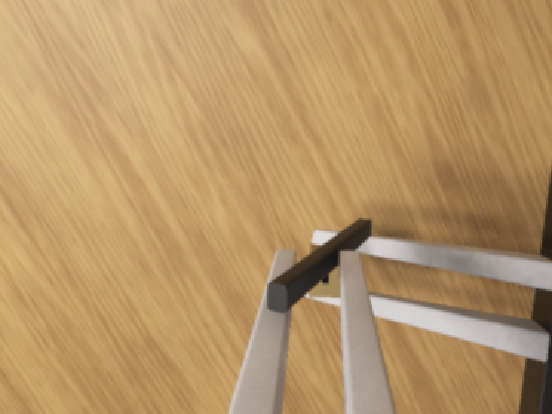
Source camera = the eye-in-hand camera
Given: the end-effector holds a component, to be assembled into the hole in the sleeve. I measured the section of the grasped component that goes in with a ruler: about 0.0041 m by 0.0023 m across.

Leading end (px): (369, 223)
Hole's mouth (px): (325, 277)
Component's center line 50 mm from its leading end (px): (321, 262)
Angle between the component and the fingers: 27°
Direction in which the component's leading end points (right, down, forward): [0.41, -0.06, 0.91]
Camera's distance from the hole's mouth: 19.9 cm
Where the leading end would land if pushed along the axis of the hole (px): (369, 223)
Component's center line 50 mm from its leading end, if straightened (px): (388, 244)
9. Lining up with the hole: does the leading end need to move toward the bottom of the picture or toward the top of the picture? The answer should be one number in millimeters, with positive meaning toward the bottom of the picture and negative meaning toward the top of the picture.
22
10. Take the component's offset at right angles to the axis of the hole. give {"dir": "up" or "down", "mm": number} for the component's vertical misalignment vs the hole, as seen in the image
{"dir": "up", "mm": 22}
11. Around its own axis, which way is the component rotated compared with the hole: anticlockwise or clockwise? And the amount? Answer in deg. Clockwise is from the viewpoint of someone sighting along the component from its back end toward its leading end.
Unclear from this view: somewhere between 28° clockwise and 7° anticlockwise. A closer look or another angle would help.
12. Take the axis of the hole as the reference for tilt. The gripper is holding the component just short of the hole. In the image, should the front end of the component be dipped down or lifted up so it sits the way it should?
down
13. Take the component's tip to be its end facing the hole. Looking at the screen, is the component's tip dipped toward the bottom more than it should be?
No
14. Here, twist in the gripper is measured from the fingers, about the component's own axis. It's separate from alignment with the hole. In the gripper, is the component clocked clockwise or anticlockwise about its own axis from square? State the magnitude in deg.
Can't tell exactly from this view: probably between 14° clockwise and 21° anticlockwise. A closer look or another angle would help.
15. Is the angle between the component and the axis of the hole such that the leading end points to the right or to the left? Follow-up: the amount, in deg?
Right, 24°
